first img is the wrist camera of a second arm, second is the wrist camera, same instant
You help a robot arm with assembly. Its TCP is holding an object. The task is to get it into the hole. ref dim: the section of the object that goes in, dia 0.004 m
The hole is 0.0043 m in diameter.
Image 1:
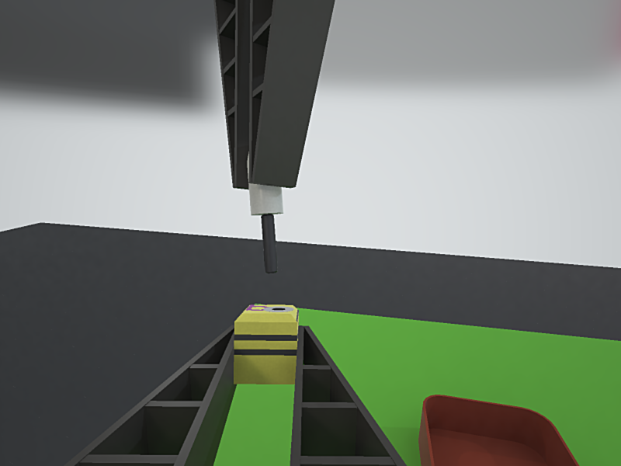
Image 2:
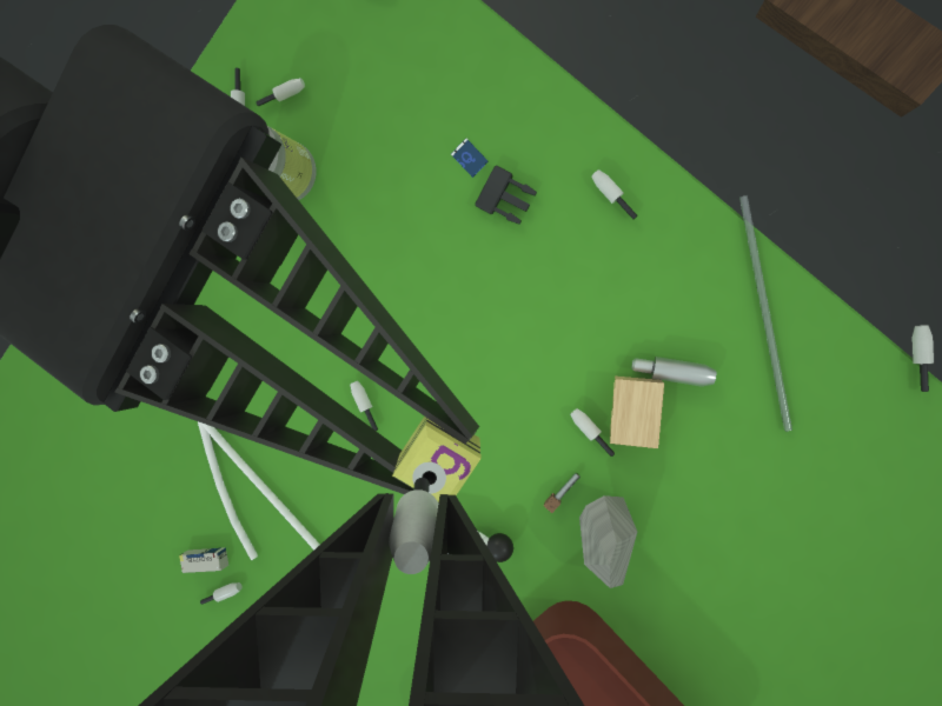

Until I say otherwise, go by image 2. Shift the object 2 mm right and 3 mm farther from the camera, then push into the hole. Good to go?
No. Tilt the object's tail end 5° farther from the camera, pivoting on its tip. Then make that move, and push it straight in.
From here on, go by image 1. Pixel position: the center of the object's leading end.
(271, 273)
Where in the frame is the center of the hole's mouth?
(278, 309)
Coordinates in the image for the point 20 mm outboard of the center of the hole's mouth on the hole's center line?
(279, 244)
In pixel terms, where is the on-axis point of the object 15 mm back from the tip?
(268, 223)
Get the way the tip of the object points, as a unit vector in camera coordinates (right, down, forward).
[0.07, 1.00, 0.00]
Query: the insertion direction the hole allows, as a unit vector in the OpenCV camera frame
[-0.01, 1.00, -0.02]
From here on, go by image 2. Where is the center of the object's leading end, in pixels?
(422, 484)
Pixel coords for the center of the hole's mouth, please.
(429, 477)
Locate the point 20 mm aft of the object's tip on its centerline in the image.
(417, 514)
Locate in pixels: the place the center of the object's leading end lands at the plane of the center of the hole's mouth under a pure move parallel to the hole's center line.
(425, 467)
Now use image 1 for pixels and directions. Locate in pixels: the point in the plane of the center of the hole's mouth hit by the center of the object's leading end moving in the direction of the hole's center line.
(271, 310)
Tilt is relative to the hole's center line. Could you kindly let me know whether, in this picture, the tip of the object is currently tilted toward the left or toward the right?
The tip is tilted toward the right.
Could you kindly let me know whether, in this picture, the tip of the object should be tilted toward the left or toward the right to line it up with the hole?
The tip should be tilted toward the left.
